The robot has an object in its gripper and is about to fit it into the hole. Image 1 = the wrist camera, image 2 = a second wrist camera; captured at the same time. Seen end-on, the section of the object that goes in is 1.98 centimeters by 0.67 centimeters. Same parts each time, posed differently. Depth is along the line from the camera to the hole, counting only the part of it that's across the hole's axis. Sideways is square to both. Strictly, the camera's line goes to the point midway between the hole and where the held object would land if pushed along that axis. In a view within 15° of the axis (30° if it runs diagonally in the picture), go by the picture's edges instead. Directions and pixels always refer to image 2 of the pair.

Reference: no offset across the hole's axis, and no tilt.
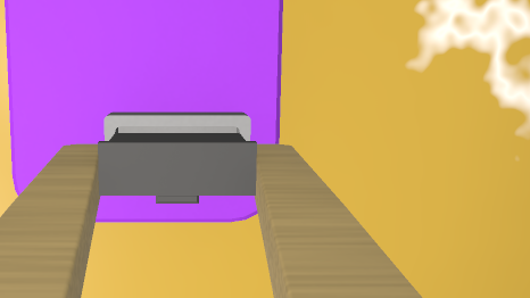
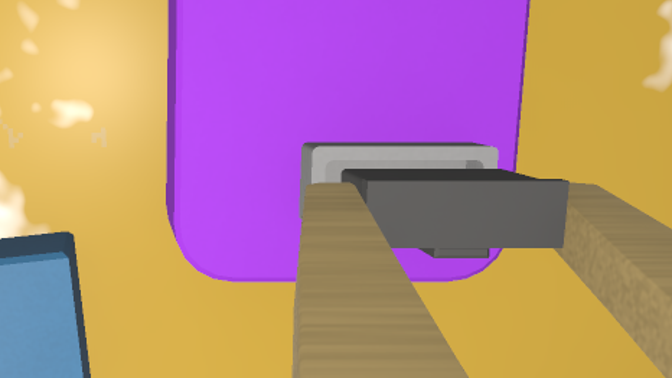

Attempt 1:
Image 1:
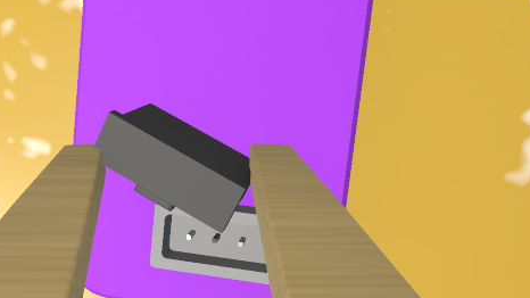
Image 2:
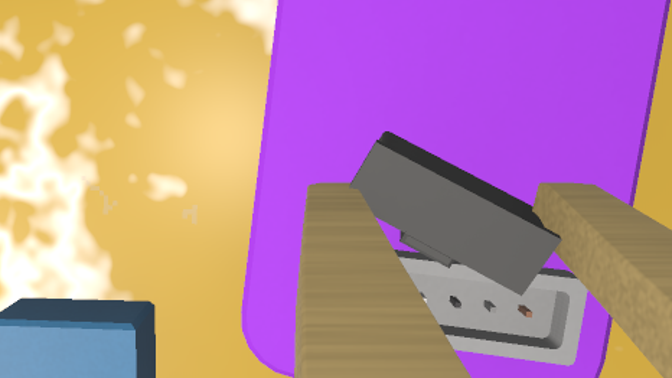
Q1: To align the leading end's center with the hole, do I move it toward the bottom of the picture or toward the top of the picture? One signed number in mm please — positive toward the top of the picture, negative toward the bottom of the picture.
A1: -14.7
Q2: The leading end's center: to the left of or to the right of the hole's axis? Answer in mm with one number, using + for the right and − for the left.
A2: -4.8
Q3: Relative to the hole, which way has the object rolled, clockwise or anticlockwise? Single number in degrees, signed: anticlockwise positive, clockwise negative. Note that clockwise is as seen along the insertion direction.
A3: -22
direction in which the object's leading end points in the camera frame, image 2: [0.31, -0.25, 0.92]
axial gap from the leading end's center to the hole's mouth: 1.0 mm
